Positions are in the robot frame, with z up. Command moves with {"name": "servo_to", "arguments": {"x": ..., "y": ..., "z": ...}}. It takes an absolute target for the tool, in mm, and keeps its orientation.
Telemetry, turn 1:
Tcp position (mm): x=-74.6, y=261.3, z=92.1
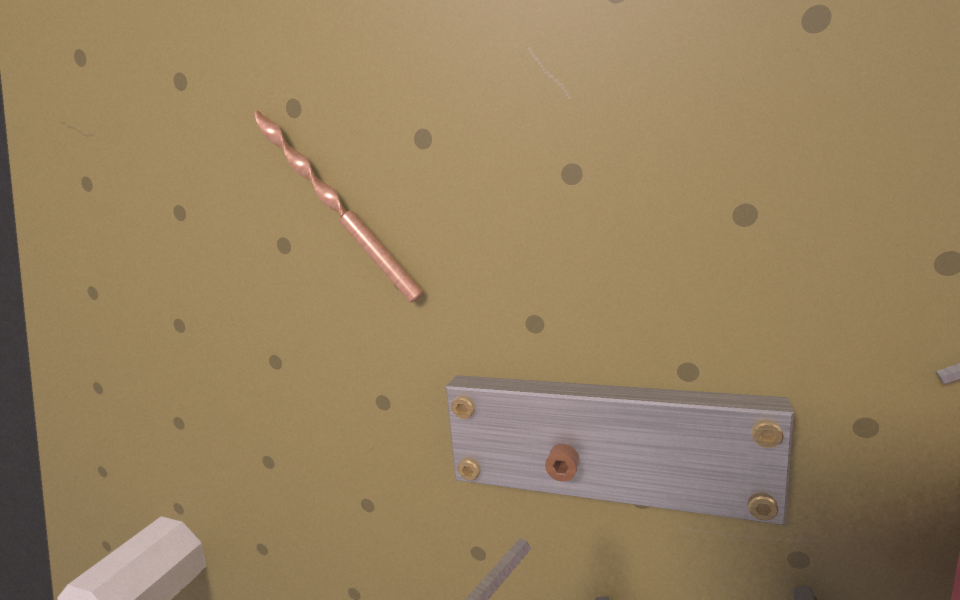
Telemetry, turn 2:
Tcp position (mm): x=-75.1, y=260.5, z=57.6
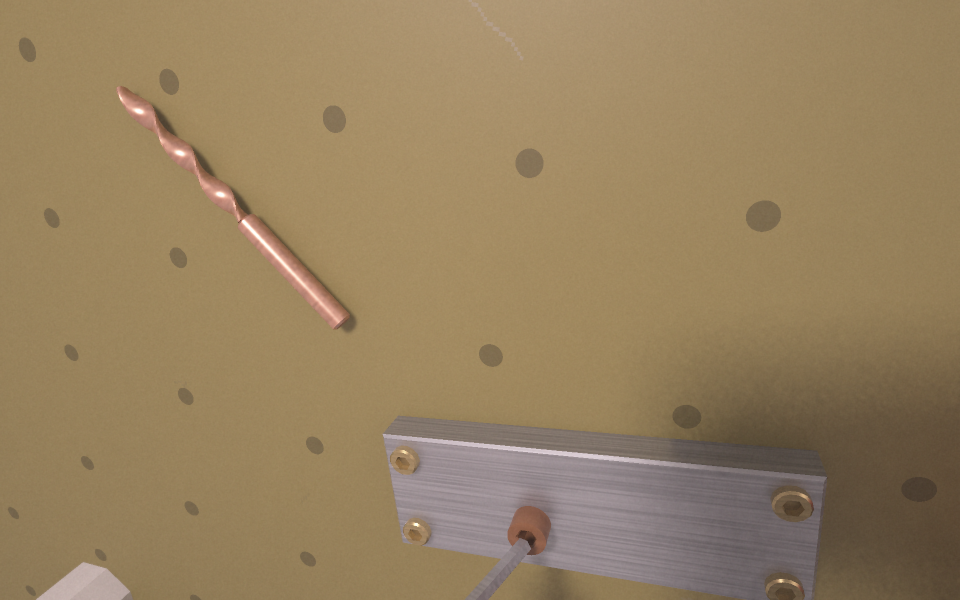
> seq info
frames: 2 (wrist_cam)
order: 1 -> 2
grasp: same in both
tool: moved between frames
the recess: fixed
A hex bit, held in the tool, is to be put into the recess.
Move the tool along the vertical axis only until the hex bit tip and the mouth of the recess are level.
{"name": "servo_to", "arguments": {"x": -75.1, "y": 260.5, "z": 55.8}}

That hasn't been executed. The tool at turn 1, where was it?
x=-74.6, y=261.3, z=92.1
